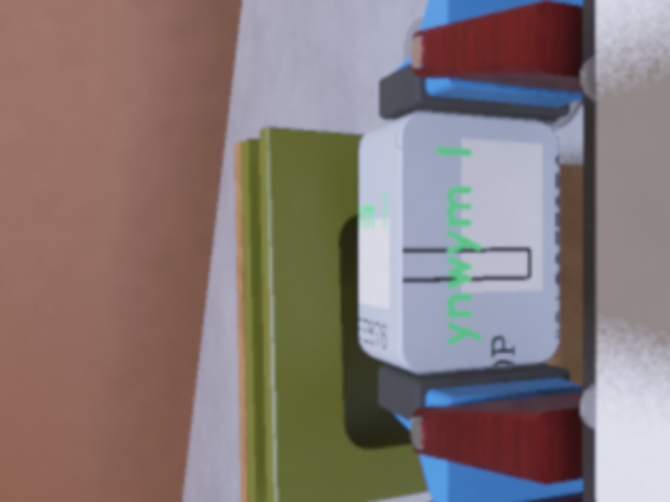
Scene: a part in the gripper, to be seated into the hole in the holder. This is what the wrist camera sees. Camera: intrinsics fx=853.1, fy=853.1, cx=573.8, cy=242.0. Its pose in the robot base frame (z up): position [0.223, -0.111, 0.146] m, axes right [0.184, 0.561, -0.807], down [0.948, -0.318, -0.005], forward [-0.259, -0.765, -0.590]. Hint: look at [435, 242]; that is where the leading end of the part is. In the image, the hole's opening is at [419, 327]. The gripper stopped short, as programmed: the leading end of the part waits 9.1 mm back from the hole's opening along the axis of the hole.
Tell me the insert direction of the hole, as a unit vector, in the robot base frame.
[-0.23, -0.97, 0.00]

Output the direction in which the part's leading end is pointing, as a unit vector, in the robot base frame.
[-0.32, -0.94, -0.10]

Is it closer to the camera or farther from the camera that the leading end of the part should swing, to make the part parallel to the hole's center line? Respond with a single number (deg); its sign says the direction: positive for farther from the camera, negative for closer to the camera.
-6

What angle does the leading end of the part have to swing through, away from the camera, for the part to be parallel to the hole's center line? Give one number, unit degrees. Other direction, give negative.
-6

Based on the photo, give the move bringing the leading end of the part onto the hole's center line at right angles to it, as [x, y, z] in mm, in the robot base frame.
[15.1, -3.6, -0.6]

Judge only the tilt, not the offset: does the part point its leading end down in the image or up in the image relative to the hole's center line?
Up

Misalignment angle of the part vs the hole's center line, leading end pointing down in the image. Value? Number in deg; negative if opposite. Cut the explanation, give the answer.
-5

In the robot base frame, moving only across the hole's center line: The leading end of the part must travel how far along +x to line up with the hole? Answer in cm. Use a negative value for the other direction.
1.51

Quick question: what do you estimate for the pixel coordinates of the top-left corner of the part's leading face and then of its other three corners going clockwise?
[361, 128], [503, 138], [503, 346], [361, 356]

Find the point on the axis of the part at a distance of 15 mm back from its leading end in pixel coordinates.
[467, 242]

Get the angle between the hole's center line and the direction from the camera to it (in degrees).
26

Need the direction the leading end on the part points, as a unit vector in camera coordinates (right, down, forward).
[-0.50, 0.00, 0.86]

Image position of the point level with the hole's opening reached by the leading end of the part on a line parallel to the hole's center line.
[414, 246]

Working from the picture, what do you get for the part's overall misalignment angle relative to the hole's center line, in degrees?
8

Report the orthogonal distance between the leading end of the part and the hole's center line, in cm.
1.55
